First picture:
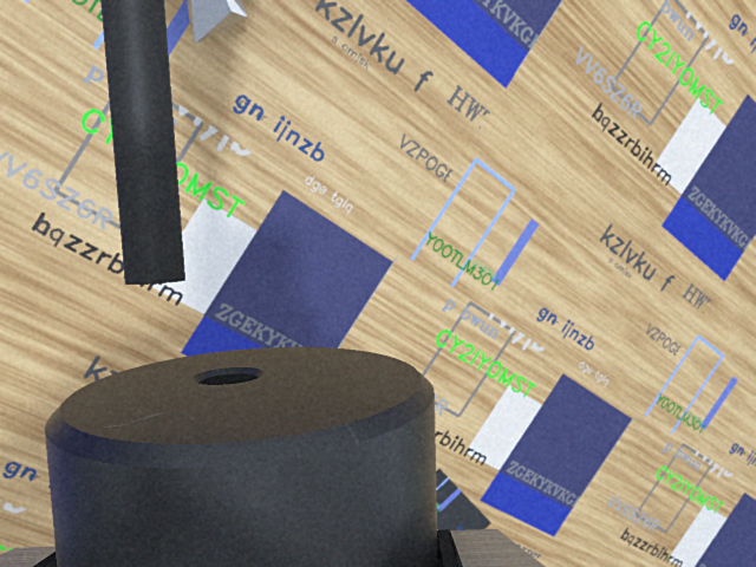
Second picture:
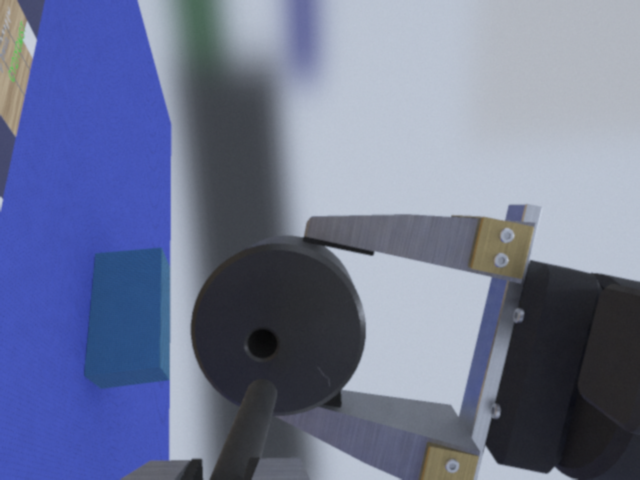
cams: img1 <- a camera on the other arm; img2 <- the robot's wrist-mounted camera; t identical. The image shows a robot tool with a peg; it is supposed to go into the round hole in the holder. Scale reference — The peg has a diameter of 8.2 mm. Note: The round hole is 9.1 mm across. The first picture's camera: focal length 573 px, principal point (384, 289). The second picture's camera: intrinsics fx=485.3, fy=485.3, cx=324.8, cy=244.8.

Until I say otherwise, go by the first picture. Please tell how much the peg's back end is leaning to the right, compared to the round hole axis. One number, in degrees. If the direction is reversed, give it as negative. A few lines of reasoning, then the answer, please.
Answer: Leading end at (155, 282)
30 mm back along its center line: (138, 69)
If it were straight, that would be at (141, 68)
The difference has a component of 2.7 px to the left
At about 7.75 px/mm, that's 2.7 / 7.75 = 0.3 mm
Its back end leans asin(0.3 / 30) = 1° that way, so its leading end points to the right
So: -1

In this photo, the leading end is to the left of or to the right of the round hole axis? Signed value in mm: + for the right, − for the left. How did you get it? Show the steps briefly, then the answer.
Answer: Leading end at (155, 282), round hole at (228, 375)
Gap along the axis ≈ 15.0 mm
Pushed straight in, it lands at (162, 383)
Its miss has a component of 66.0 px to the left
Scale that way ≈ 7.01 px/mm
Offset = 66.0 / 7.01 = 9.4 mm
So: -9.4

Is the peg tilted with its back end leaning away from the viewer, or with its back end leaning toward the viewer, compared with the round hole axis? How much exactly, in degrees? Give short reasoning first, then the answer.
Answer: If it were straight, the peg would be seen about 86° from end-on
It's seen about 87° from end-on
Its back end leans 87 - 86 = 1° away from the viewer, so its leading end points toward the viewer
So: away, 1 deg

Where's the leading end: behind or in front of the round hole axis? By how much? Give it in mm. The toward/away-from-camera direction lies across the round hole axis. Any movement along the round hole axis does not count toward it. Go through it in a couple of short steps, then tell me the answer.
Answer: The first picture: leading end at (155, 282), round hole at (228, 375)
The second picture: leading end at (261, 393), round hole at (262, 344)
Let g be the gap along the axis, d the offset away from the first picture's camera, and s the offset to the right in the first picture
s ≈ -9.4 mm
In the first picture it looks 14.3 mm out along the axis: 0.97 g + 0.23 d + 0.01 s = 14.3
In the second picture it looks 5.1 mm across the axis (right is positive): -0.87 d - 0.49 s = 5.1
Solving: g = 15.0 mm, d = -0.6 mm
So: in front, 0.6 mm
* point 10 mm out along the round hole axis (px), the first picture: (224, 311)
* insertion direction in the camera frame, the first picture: [0.03, 0.99, 0.10]
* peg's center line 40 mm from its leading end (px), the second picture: (233, 477)
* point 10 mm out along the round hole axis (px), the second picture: (257, 354)
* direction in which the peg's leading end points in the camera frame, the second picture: [0.00, -0.09, 1.00]
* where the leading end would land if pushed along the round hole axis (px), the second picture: (267, 374)
